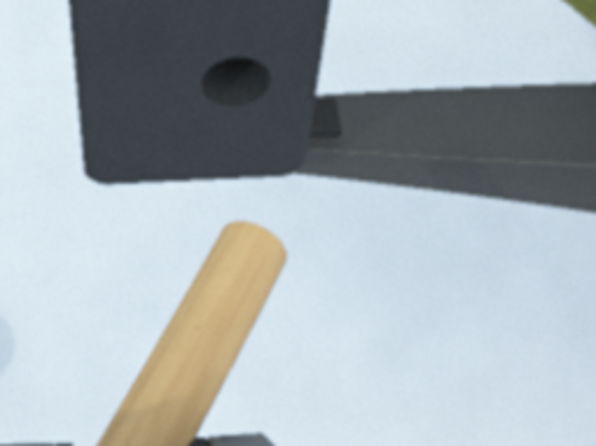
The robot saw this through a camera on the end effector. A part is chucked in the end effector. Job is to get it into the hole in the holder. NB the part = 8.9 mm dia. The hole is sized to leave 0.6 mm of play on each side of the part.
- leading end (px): [253, 246]
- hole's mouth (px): [236, 82]
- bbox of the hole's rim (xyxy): [201, 57, 270, 106]
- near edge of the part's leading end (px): [252, 222]
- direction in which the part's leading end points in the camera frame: [0.47, -0.65, 0.60]
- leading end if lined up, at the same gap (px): [262, 256]
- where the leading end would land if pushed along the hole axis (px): [227, 72]
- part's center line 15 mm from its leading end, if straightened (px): [268, 353]
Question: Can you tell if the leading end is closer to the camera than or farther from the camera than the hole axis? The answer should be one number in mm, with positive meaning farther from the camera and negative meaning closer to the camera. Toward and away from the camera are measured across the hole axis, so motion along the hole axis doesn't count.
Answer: -2.3
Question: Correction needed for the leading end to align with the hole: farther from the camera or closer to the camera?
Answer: farther
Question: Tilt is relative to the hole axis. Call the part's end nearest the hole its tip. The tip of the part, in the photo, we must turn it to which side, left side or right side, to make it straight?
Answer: left
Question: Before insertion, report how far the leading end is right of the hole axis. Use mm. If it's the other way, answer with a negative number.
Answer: -0.9
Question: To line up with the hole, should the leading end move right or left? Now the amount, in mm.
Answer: 0.9 mm right
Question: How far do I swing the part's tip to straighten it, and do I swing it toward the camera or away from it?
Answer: 8°, toward the camera
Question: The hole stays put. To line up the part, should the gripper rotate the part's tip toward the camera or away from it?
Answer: Rotate the tip 8° toward the camera.
